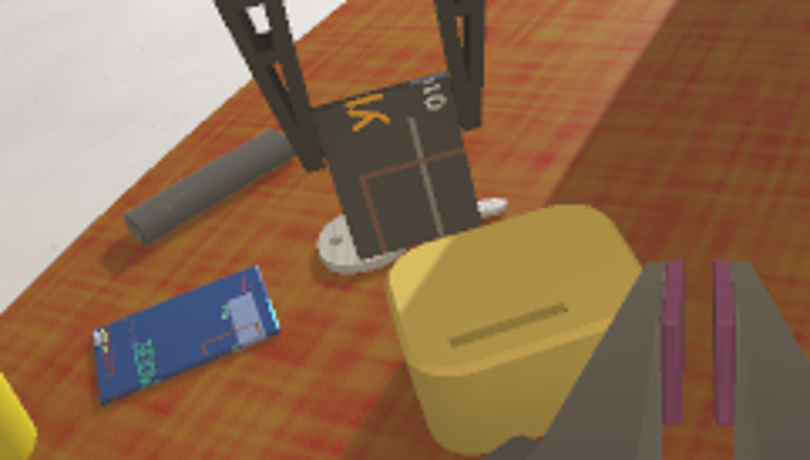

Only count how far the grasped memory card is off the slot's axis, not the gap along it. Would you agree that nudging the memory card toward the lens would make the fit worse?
Yes

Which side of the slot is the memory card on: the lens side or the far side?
the lens side

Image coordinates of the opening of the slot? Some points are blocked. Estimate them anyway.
[507, 325]

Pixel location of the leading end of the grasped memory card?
[420, 241]

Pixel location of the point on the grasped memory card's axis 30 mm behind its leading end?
[382, 101]

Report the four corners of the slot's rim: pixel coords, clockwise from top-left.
[447, 338], [563, 302], [567, 311], [451, 348]

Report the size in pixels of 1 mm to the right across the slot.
4.9

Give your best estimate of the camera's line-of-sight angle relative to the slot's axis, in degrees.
49°

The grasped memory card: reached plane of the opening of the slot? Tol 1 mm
no

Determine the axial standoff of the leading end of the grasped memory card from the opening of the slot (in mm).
27.7 mm

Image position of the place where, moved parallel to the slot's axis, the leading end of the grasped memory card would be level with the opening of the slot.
[450, 350]

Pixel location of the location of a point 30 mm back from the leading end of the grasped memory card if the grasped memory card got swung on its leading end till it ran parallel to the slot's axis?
[384, 100]

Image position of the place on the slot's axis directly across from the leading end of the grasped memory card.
[483, 216]
